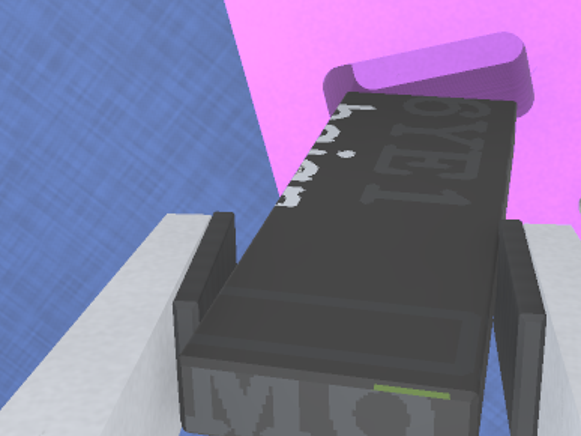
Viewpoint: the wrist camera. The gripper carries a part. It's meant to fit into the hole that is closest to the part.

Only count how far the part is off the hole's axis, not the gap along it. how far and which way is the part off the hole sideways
0.8 mm right
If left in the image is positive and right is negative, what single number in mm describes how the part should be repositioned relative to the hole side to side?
+0.8 mm
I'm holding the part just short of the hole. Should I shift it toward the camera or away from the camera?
I should shift it toward the camera.
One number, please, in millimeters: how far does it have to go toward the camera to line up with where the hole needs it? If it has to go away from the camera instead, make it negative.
+3.2 mm
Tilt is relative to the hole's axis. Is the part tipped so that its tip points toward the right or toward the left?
Its tip points toward the right.
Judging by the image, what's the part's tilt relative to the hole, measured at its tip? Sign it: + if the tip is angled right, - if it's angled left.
5°
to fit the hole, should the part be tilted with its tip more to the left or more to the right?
left
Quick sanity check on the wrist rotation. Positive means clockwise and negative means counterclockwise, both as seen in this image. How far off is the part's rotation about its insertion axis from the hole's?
14°
